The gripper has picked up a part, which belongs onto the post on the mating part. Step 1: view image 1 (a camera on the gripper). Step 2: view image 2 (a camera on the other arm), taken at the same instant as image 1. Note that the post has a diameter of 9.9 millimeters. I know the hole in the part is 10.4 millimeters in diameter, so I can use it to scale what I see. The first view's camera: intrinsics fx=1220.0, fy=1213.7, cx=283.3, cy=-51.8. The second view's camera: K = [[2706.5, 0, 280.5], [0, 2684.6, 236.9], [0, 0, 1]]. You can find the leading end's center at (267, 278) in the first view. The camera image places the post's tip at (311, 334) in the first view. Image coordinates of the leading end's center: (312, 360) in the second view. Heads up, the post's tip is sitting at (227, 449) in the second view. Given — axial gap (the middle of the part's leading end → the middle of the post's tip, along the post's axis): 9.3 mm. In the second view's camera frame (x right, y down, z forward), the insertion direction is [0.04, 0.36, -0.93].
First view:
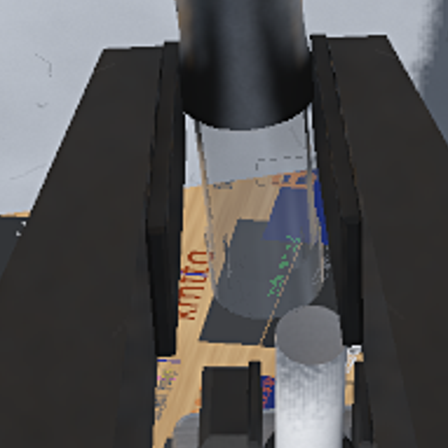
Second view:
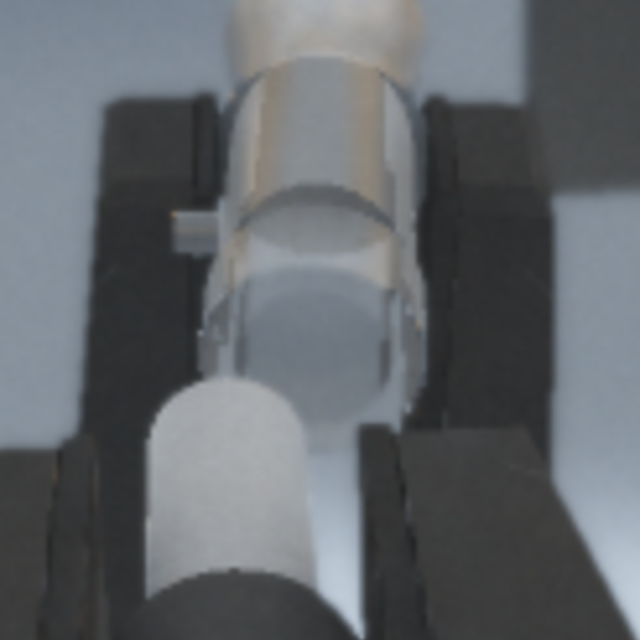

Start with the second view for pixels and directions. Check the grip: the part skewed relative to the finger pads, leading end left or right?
Left
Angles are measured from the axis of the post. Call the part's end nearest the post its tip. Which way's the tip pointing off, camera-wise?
Away from the camera.
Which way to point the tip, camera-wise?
Toward the camera.
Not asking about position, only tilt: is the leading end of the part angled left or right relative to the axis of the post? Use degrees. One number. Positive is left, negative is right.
4.3
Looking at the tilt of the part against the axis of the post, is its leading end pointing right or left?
Left
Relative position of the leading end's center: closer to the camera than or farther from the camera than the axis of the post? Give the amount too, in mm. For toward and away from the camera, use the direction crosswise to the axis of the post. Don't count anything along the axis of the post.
2 mm closer
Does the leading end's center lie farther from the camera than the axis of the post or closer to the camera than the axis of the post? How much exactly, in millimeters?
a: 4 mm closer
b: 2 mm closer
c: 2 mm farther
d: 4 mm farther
b
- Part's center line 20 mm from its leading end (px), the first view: (255, 158)
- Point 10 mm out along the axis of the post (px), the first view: (312, 285)
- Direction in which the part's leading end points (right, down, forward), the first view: [0.07, 0.88, 0.47]
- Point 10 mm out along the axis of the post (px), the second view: (224, 384)
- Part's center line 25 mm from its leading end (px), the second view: (319, 192)
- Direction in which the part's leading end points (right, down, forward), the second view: [-0.03, 0.46, -0.89]
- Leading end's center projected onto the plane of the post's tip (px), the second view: (319, 419)
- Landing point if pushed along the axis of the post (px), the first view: (268, 323)
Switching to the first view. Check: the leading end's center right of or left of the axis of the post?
Left
